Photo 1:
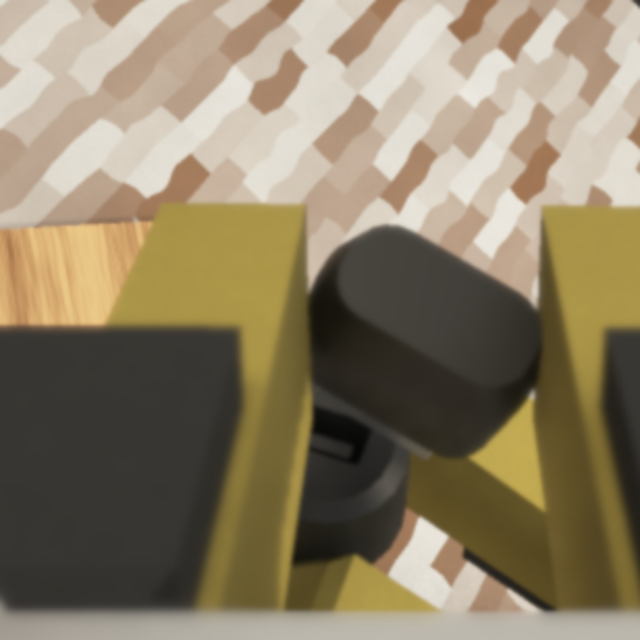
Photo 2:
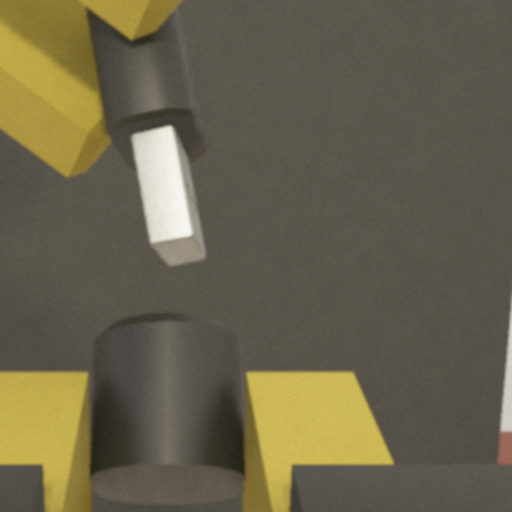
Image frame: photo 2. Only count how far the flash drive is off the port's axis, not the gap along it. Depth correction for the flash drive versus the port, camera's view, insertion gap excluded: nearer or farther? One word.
farther
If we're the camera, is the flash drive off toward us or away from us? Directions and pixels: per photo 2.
toward us
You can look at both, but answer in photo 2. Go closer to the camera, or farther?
Farther.
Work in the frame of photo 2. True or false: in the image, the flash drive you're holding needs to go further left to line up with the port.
True
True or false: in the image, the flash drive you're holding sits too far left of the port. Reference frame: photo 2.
False
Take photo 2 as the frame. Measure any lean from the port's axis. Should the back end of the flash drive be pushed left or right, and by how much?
Right, 10°
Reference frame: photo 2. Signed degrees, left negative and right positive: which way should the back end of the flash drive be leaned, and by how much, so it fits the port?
+10°
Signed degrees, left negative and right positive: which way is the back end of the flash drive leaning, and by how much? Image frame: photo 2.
-10°
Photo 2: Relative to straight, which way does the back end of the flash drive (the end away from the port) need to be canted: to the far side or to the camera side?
Far side
